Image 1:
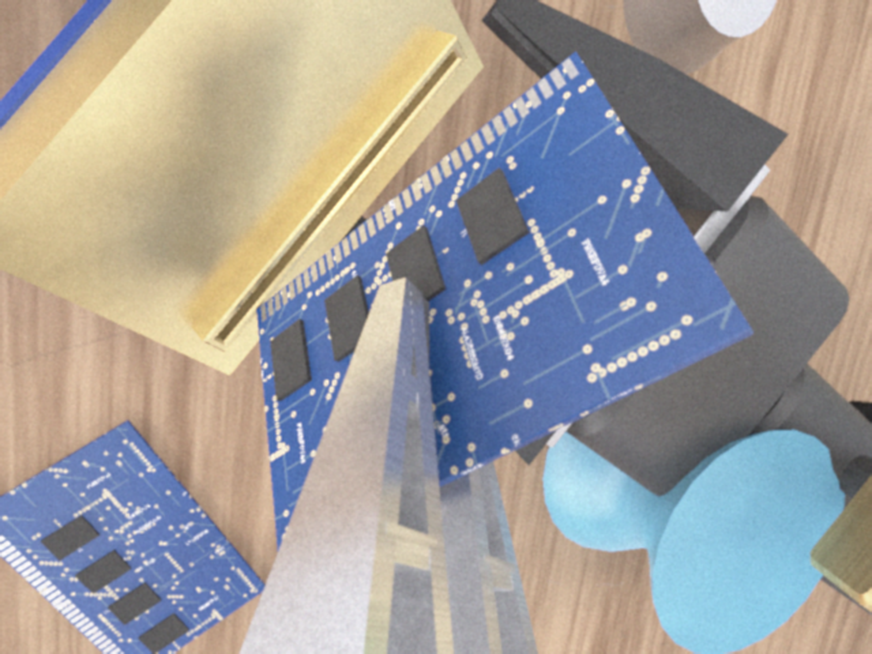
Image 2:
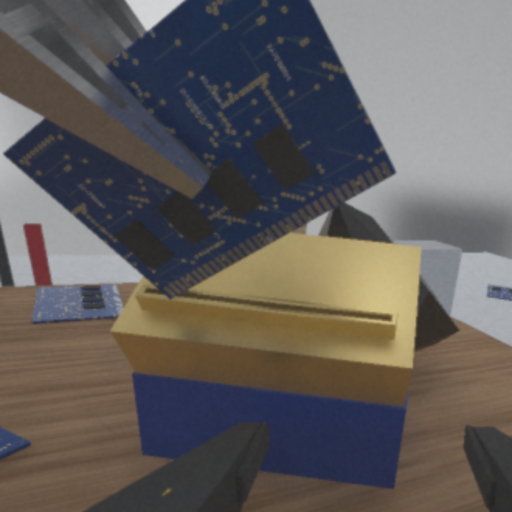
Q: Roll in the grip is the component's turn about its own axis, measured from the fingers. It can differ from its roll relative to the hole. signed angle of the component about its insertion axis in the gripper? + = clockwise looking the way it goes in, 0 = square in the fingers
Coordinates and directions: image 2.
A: -10°
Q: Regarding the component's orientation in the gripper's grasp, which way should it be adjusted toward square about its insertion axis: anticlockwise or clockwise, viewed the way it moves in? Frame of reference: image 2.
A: Clockwise
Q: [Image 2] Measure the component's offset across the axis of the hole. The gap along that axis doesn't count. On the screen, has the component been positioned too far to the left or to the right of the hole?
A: It has been positioned too far to the right.
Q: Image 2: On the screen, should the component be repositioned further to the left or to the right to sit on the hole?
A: It should be repositioned further to the left.
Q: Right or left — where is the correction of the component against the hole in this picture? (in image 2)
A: Left
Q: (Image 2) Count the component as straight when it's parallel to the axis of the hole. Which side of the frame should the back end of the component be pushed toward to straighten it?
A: Right
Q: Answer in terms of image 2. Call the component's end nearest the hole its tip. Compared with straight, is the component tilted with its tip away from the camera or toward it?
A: It's tilted with its tip toward the camera.
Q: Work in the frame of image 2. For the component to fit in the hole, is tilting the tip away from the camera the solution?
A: Yes
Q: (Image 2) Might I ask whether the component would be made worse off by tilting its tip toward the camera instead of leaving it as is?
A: Yes
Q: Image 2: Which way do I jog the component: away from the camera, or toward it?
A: toward
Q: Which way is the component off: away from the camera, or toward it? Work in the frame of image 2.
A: away
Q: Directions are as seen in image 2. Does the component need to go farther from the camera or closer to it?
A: Closer to the camera, by 3 mm.
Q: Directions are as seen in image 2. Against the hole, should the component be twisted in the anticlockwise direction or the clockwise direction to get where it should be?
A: clockwise
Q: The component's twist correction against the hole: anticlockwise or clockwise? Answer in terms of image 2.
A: The twist correction is clockwise.
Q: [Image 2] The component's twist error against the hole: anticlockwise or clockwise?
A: The twist error is anticlockwise.
